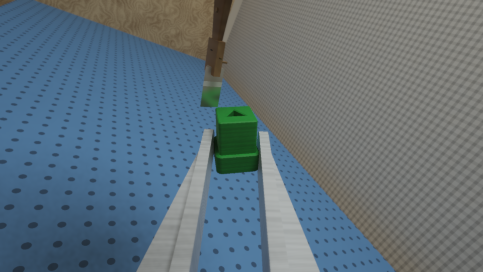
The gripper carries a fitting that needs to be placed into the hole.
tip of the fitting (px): [207, 105]
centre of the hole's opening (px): [235, 113]
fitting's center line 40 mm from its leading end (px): [222, 4]
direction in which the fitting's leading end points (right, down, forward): [-0.20, 0.89, 0.41]
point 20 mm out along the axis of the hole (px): [235, 66]
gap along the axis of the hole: 2.0 mm
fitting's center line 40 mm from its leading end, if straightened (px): [201, 2]
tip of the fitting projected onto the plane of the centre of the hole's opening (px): [207, 109]
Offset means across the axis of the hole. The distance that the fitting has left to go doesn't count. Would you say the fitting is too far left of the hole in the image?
Yes
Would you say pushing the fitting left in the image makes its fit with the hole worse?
Yes
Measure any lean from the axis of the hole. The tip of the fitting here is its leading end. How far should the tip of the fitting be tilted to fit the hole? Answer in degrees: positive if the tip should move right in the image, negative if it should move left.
+10.8°
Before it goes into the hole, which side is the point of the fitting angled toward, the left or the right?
It's angled toward the left.
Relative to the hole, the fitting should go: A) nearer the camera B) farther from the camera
A
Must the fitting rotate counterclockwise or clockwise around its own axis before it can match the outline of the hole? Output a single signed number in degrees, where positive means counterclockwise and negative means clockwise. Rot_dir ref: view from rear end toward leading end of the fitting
-18.7
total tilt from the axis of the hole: 10.9°
